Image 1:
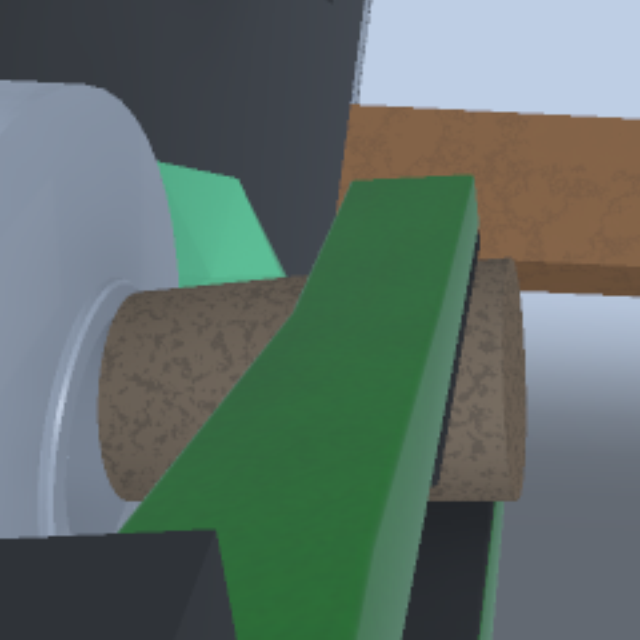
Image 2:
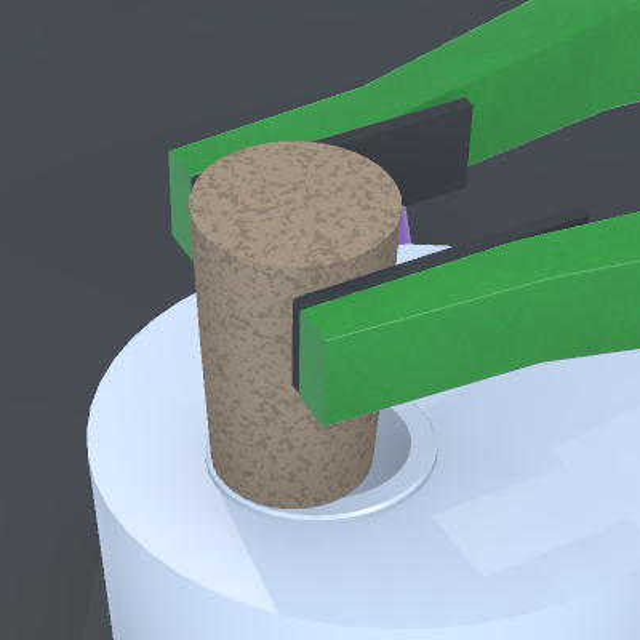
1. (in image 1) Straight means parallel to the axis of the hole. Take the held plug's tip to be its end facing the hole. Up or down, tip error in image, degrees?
Down 5°
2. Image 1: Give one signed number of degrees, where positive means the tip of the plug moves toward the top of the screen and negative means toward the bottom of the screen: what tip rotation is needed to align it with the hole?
5
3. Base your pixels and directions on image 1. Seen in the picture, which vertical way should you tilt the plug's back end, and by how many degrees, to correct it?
Down, 5°
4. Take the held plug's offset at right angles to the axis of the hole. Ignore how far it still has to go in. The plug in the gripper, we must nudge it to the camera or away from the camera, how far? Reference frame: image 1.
To the camera, 3.1 mm.
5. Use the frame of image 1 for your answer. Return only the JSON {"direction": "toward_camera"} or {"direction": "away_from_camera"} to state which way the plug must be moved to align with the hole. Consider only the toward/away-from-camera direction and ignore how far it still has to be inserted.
{"direction": "toward_camera"}
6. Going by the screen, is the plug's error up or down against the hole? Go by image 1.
The error is up on the screen.
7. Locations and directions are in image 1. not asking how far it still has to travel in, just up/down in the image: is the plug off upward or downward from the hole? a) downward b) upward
b
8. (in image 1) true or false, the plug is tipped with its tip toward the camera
false
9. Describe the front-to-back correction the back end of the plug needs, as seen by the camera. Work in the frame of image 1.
Leaning away from the camera
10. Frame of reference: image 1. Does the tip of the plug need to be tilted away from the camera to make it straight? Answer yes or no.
no
